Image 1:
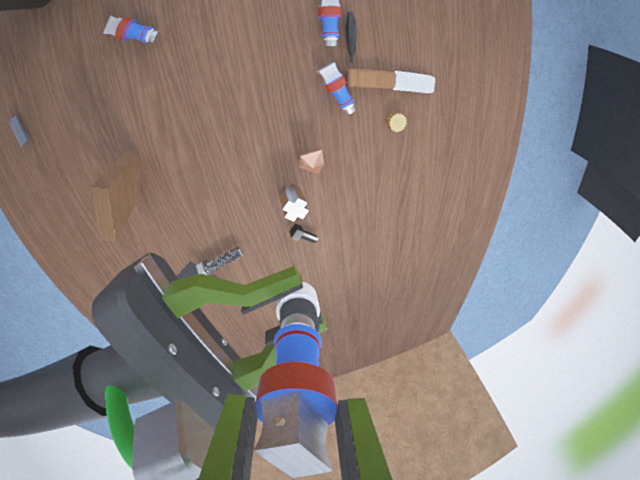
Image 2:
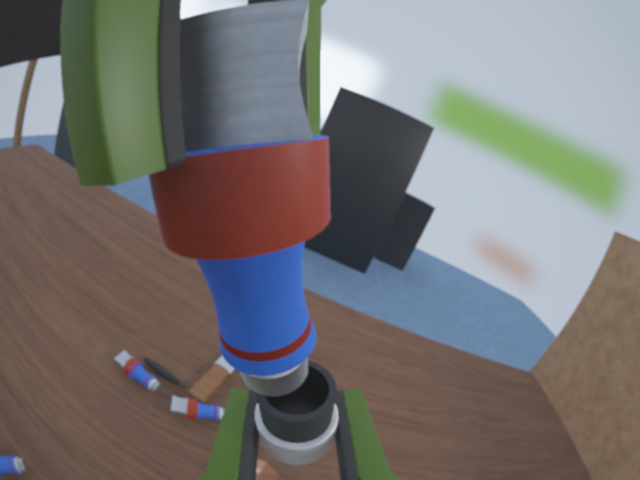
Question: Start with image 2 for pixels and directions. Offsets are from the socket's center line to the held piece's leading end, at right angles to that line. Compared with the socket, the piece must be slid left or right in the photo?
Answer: Right
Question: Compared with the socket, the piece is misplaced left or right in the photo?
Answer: Left
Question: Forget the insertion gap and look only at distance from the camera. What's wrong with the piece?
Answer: Too far from the camera.
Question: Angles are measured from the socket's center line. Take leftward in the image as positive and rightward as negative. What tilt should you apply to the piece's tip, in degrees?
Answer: 5°
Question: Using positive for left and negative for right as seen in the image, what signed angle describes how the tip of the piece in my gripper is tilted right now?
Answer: -5°
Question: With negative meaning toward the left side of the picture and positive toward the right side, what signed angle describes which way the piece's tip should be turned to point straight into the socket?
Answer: -5°
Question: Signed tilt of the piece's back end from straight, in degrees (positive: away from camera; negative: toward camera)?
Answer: -2°
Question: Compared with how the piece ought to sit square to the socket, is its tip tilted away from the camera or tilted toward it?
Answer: Away from the camera
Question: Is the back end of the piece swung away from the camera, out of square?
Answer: No
